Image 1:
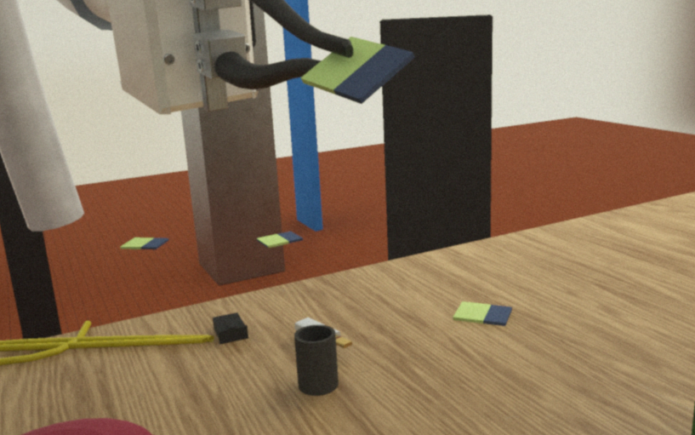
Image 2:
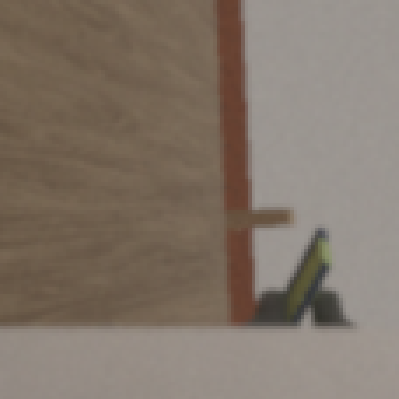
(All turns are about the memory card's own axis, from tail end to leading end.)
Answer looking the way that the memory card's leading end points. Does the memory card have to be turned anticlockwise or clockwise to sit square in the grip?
anticlockwise
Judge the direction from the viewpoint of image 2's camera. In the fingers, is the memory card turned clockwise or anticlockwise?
clockwise
